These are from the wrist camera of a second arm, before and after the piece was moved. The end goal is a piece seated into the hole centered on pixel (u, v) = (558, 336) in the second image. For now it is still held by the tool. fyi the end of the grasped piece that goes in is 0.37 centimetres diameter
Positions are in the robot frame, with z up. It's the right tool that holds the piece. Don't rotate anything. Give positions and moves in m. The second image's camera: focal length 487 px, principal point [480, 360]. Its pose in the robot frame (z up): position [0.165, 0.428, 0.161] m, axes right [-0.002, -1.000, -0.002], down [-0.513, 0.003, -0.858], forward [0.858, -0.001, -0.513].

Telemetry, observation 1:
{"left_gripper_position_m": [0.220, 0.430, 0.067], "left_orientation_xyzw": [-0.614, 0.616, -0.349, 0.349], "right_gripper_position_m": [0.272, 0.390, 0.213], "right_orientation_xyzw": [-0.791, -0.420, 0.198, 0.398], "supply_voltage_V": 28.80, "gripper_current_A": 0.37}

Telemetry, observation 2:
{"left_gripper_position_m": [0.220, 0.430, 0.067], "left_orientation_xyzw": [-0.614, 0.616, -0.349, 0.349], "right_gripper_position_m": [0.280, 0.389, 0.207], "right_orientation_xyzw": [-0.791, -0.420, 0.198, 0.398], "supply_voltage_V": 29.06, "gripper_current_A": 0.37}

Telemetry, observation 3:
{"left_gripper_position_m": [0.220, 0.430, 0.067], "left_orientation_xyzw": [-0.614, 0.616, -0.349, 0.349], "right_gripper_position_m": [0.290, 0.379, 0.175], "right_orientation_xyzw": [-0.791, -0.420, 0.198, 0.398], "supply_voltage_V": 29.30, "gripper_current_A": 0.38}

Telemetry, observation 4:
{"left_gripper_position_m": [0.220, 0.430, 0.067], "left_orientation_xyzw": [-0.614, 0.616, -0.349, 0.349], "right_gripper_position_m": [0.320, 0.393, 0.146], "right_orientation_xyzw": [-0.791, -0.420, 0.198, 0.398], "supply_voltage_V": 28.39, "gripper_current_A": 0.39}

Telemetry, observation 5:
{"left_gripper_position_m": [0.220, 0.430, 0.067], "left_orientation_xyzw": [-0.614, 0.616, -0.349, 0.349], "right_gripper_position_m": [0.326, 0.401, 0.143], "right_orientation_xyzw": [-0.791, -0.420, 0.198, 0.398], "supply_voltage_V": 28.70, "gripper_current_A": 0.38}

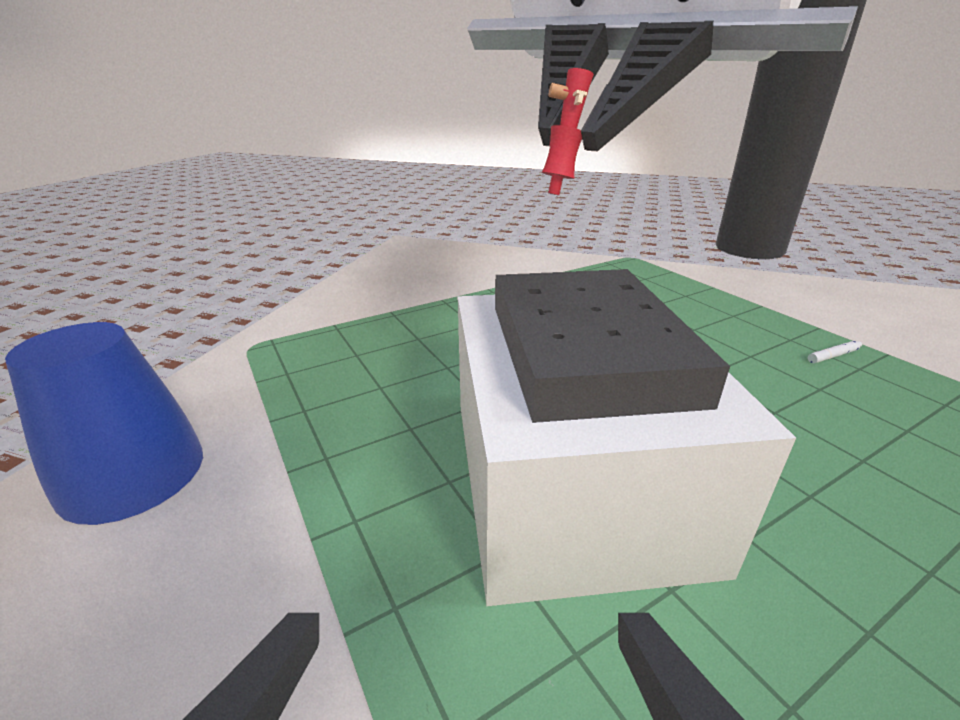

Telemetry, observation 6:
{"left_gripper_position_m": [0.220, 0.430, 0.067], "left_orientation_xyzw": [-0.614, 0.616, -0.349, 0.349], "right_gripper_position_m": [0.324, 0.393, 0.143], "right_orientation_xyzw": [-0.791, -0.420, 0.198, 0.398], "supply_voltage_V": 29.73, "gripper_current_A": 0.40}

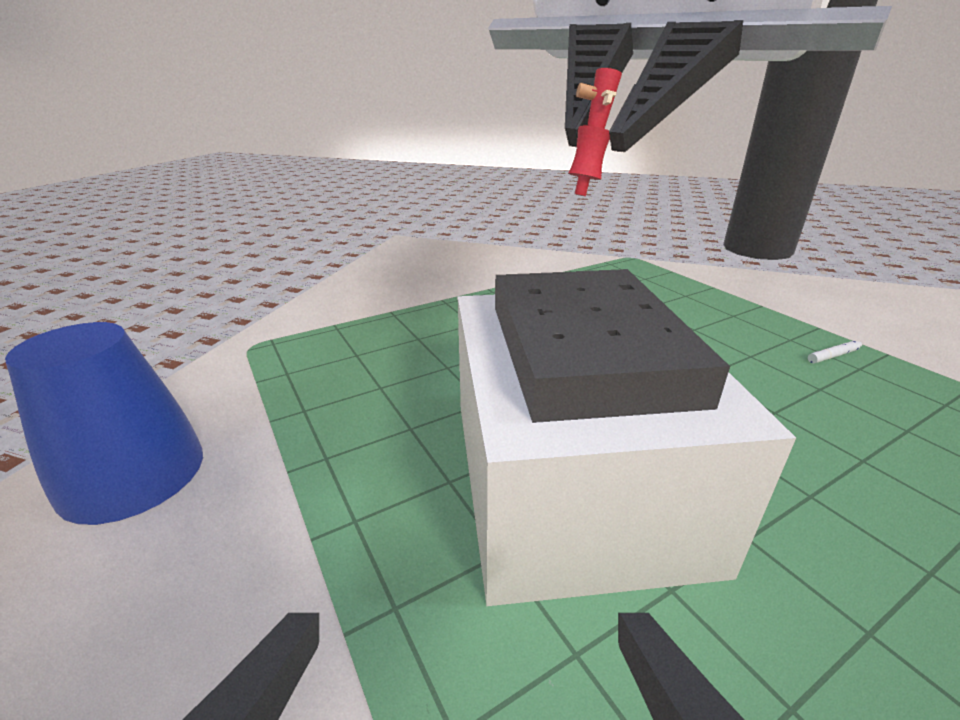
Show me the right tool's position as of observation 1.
[0.272, 0.390, 0.213]

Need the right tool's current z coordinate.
0.143 m

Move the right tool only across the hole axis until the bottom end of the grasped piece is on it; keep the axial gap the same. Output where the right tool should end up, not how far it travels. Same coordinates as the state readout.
[0.316, 0.397, 0.143]
